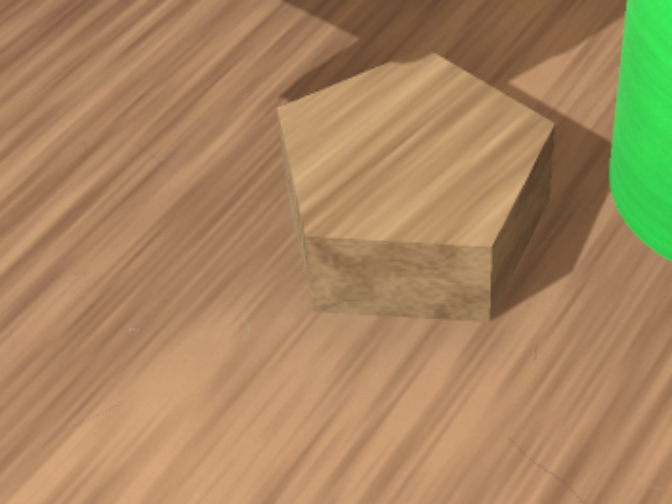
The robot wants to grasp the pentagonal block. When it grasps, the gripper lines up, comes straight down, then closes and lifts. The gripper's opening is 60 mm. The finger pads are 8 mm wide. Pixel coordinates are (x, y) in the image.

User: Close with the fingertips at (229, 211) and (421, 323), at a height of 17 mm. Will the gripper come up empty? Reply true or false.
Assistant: true
